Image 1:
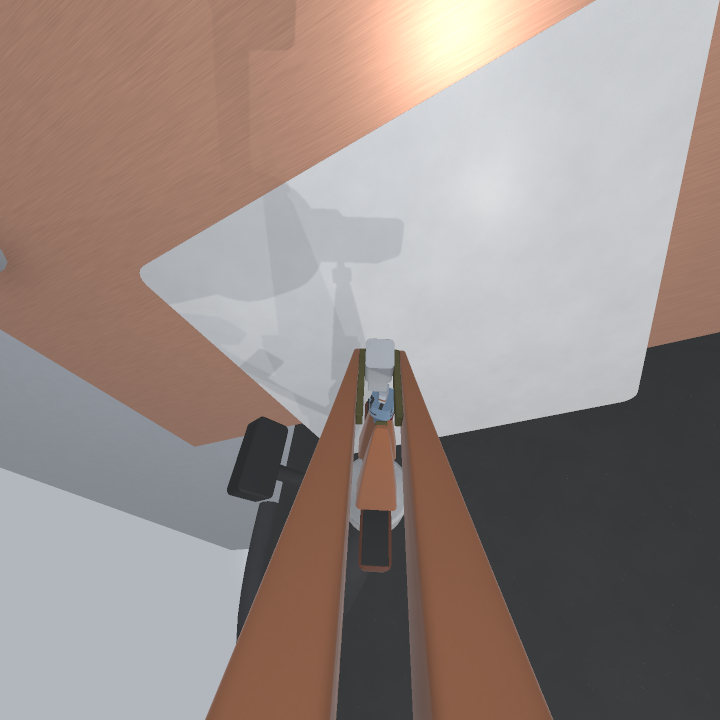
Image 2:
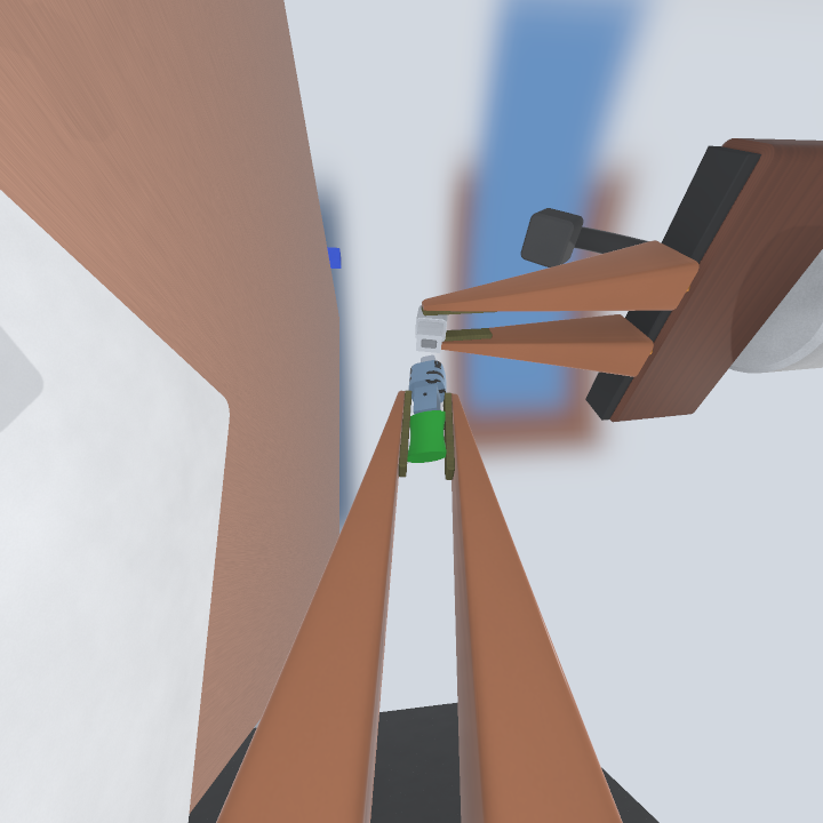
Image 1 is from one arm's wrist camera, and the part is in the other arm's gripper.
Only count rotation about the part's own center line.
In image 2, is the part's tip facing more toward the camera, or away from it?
away

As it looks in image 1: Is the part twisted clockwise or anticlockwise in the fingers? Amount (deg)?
18° clockwise

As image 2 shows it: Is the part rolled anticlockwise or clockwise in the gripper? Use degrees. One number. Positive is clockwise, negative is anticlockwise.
-18
